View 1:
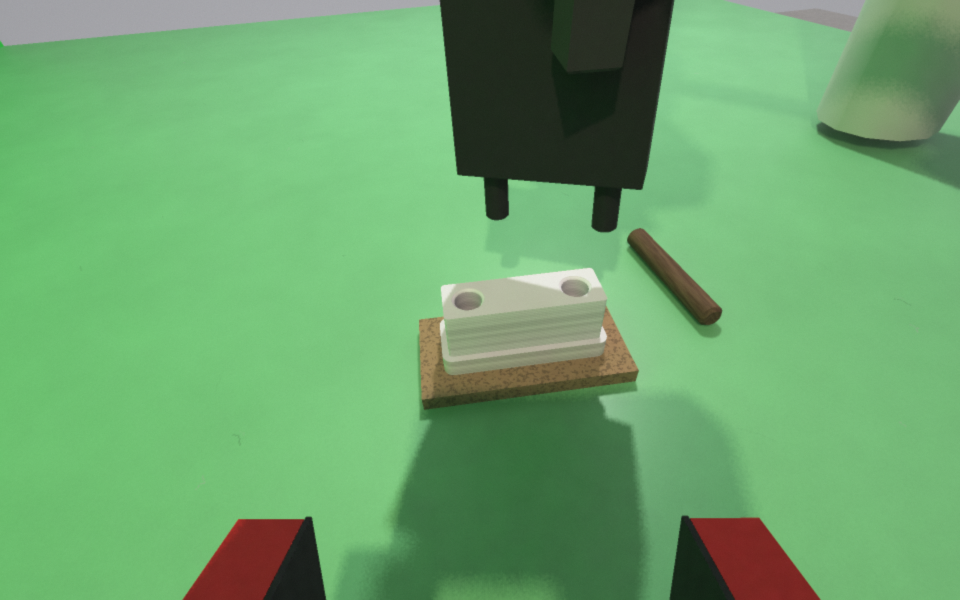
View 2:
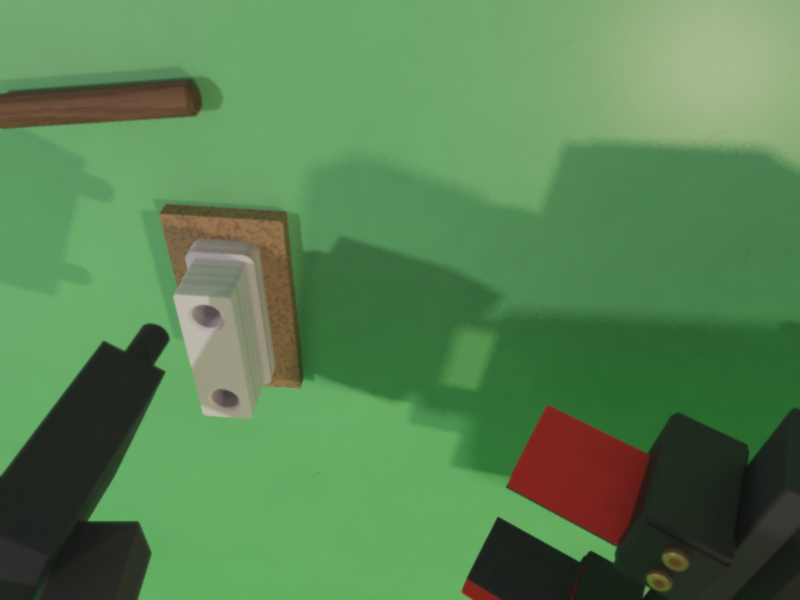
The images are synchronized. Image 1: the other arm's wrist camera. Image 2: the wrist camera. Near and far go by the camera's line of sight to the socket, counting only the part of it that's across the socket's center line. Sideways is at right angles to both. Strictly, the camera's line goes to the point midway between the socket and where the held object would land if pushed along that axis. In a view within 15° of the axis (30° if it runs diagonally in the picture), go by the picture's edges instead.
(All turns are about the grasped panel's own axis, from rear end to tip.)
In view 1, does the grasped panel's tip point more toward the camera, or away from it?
Away

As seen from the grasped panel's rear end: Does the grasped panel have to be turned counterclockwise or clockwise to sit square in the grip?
Counterclockwise

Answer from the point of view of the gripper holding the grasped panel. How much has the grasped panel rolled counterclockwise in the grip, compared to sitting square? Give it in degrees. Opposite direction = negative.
-28
